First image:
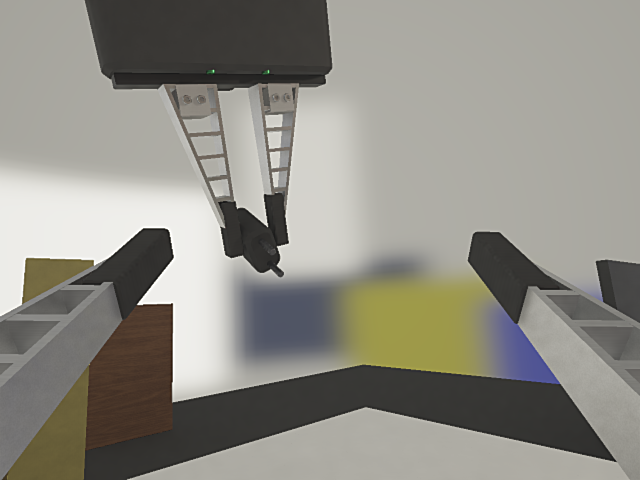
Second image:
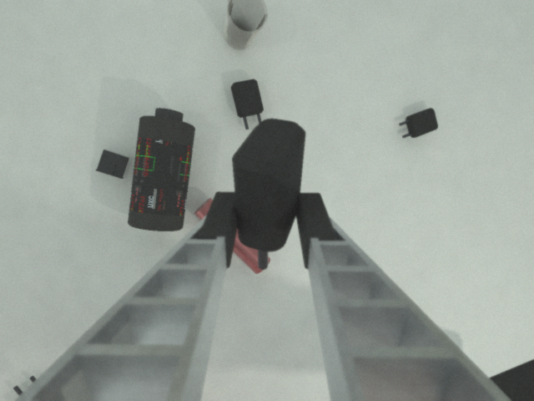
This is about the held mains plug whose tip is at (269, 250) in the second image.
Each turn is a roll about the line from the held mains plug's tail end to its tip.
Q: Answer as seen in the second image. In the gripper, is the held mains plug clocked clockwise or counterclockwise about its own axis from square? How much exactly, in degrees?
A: 18° clockwise
